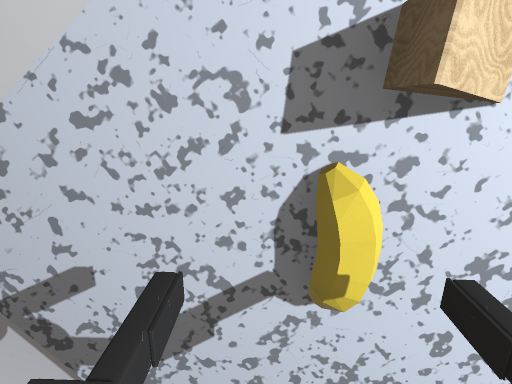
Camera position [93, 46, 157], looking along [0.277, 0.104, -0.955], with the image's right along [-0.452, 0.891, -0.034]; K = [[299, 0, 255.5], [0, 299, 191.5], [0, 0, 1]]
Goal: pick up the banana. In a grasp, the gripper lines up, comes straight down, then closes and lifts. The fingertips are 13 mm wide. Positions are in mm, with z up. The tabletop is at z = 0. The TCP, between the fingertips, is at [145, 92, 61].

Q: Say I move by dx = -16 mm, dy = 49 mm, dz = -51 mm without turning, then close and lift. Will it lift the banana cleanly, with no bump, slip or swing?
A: Yes

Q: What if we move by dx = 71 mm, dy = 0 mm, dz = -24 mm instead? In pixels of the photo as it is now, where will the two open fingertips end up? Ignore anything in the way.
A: [143, 362] and [329, 368]

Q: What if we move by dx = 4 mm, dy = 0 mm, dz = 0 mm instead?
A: [179, 294] and [435, 301]
